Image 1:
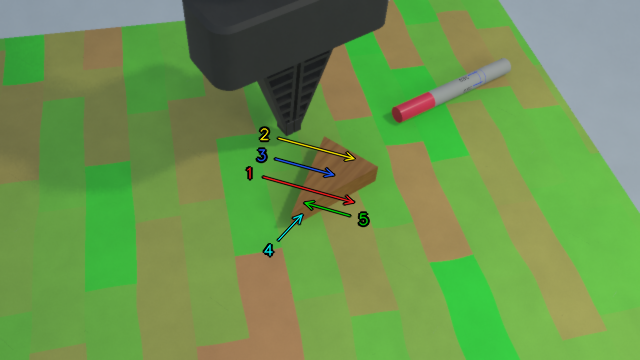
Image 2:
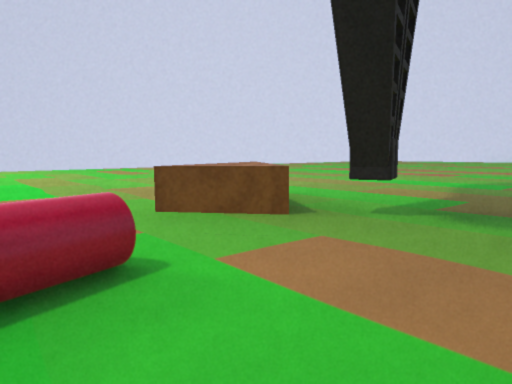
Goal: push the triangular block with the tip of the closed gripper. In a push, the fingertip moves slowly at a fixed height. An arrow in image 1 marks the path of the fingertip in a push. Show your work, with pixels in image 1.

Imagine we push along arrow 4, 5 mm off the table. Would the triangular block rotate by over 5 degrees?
Center of mass: (331, 178)
Path: (278, 240) to (301, 215)
Looking along the push, its line passes 2 mm right of the center of mass.
That leaves almost no lever to turn it.
Answer: No.
